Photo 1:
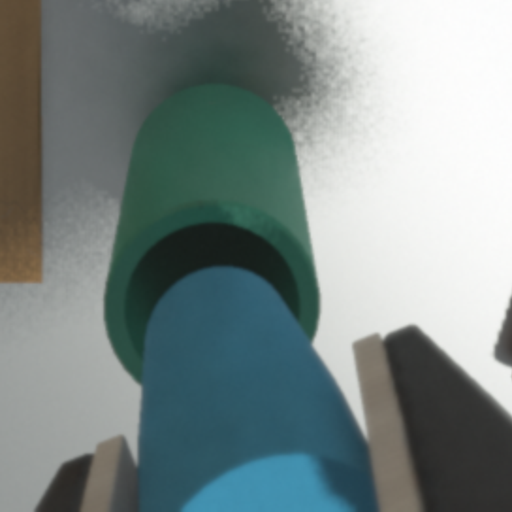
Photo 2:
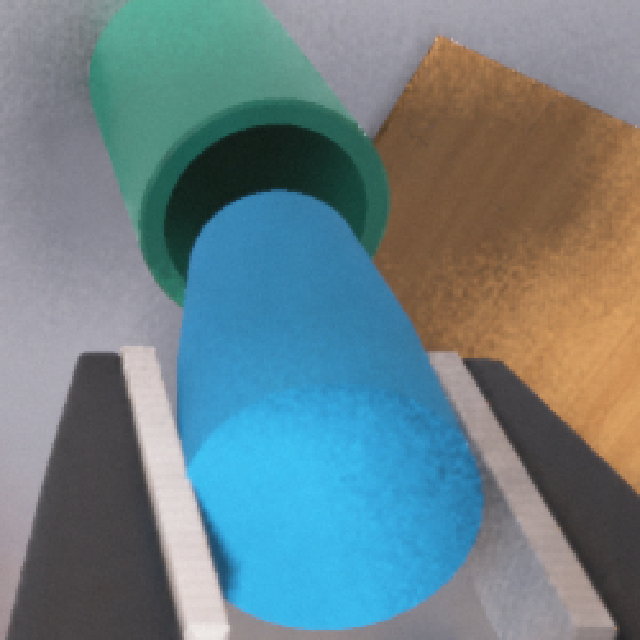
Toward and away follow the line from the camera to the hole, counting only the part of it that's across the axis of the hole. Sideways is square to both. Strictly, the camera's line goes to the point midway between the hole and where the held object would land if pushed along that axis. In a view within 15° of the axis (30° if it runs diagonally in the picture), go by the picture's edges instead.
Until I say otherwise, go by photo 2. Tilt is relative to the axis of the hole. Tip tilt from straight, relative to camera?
4.5° away from the camera.

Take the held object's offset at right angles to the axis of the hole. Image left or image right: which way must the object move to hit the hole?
Image right

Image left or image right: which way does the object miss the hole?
Image left

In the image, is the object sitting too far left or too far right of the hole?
Left

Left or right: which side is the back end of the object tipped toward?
Left
